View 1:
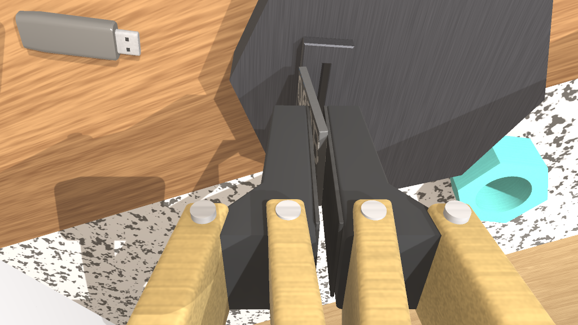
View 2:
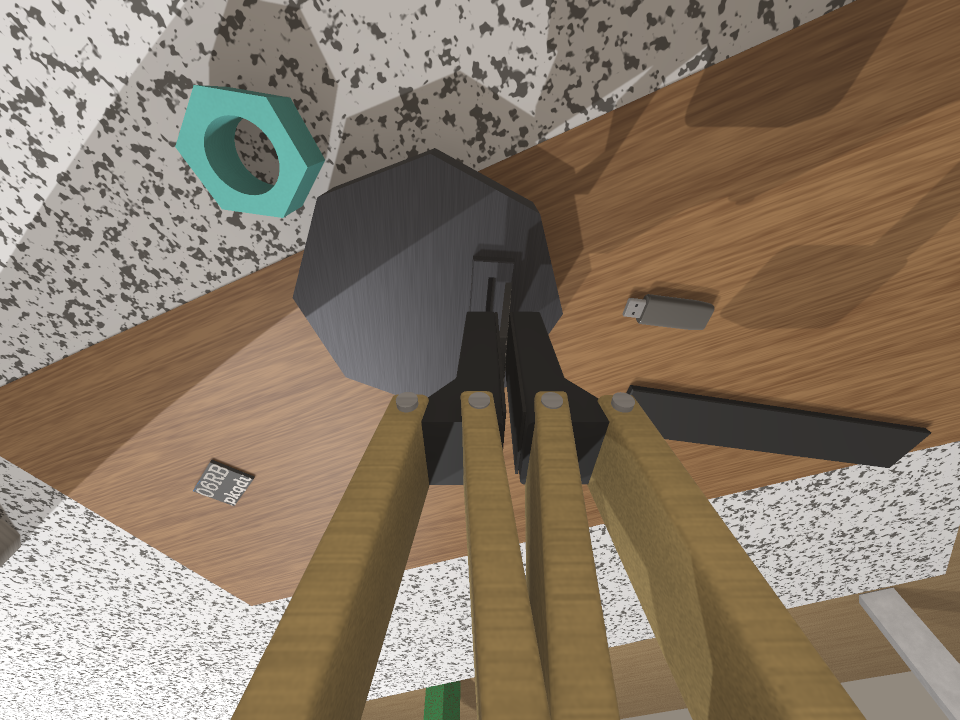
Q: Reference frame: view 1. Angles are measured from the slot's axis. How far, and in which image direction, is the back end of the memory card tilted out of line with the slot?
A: 7° to the right
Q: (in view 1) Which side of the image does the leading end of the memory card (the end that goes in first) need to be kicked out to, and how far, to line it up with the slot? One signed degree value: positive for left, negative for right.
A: -7°
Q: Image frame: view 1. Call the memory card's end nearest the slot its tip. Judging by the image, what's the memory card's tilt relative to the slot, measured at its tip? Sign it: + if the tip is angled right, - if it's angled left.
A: -7°
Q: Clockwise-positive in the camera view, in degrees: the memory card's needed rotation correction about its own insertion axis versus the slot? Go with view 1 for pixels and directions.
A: 4°
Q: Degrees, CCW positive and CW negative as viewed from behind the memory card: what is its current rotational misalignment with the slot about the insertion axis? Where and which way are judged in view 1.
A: 4°
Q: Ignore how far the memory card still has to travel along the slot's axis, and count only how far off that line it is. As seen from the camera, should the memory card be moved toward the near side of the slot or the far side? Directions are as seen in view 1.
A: far
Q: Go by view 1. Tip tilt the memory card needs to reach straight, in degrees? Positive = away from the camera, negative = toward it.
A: -4°
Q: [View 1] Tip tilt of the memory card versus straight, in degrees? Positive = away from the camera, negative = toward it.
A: +4°
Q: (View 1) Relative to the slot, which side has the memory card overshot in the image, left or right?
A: Left
